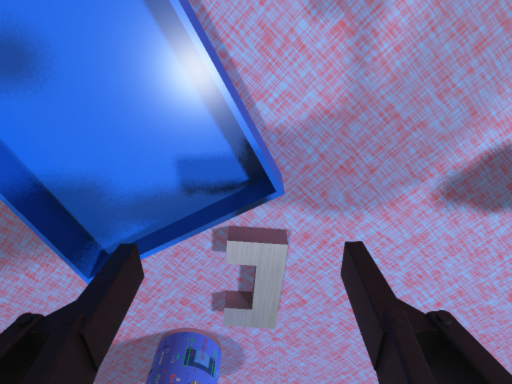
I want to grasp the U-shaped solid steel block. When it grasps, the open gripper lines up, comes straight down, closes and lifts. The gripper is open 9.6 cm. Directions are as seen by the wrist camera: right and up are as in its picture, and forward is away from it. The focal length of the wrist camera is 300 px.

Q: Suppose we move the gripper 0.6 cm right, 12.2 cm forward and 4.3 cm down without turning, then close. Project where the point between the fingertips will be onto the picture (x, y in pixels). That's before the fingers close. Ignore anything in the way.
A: (255, 277)

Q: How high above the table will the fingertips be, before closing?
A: 0.4 cm

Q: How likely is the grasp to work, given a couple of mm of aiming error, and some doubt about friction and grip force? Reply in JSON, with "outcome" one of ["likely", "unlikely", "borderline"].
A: {"outcome": "likely"}

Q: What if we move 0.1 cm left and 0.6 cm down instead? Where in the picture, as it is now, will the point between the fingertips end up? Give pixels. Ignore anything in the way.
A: (238, 272)

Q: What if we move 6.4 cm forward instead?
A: (246, 238)
